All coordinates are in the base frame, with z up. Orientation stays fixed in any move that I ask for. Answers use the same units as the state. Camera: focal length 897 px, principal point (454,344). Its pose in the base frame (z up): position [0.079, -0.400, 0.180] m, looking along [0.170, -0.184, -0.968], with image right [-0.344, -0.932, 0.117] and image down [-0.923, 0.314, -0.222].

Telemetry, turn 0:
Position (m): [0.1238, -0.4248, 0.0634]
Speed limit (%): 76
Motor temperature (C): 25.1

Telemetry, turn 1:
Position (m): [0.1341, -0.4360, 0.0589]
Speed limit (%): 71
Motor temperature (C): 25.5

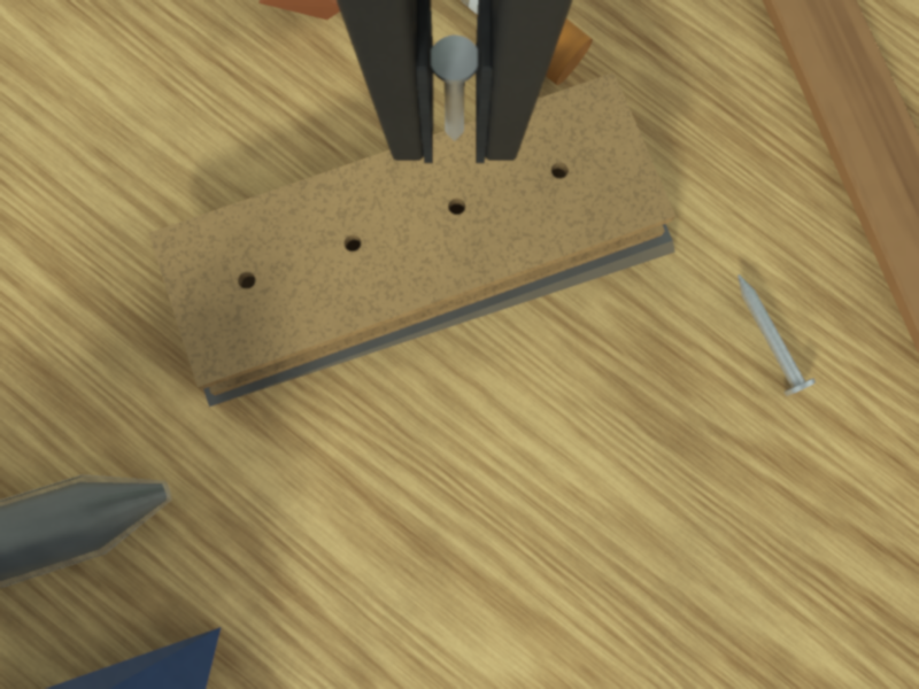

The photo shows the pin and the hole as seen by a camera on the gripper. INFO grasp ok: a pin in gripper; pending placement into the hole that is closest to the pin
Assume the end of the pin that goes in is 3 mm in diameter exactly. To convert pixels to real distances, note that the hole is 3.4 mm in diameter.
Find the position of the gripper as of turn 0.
[0.1238, -0.4248, 0.0634]
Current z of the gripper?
0.0589 m
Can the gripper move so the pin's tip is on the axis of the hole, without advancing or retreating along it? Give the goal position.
[0.1311, -0.4354, 0.0588]
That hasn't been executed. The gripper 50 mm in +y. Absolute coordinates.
[0.1341, -0.3860, 0.0589]
